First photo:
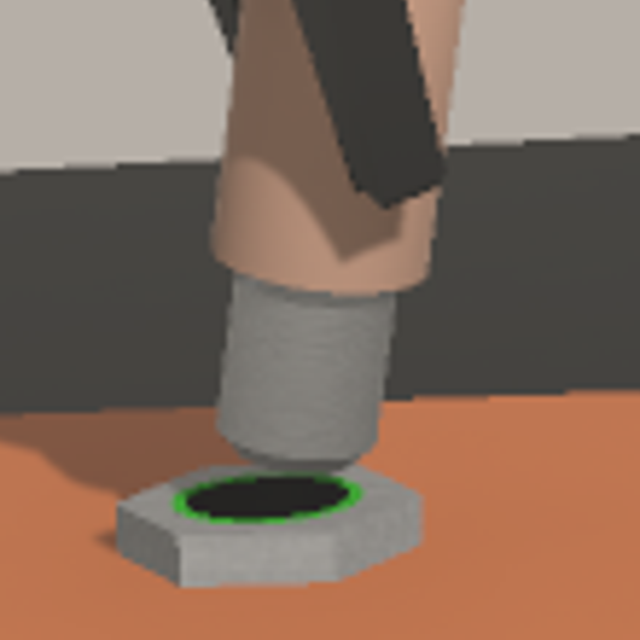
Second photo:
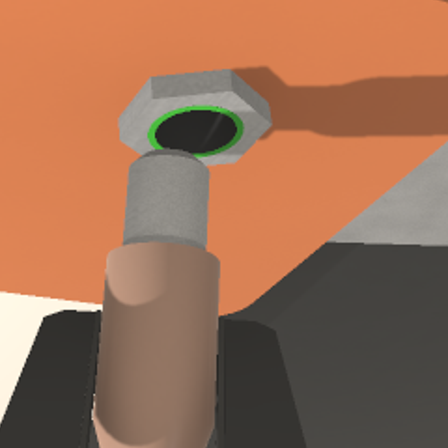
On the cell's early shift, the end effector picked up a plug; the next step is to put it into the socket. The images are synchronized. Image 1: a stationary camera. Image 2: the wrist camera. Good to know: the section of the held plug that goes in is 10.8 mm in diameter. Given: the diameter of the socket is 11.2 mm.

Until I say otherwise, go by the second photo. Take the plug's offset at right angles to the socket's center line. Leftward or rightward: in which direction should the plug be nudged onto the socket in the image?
Rightward
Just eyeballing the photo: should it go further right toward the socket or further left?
It should go further right.
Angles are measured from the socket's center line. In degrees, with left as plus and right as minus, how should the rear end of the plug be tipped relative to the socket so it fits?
-7.9°
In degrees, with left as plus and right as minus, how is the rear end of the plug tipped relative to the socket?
+7.9°
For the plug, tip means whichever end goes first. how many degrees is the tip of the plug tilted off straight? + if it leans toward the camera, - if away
+7.4°
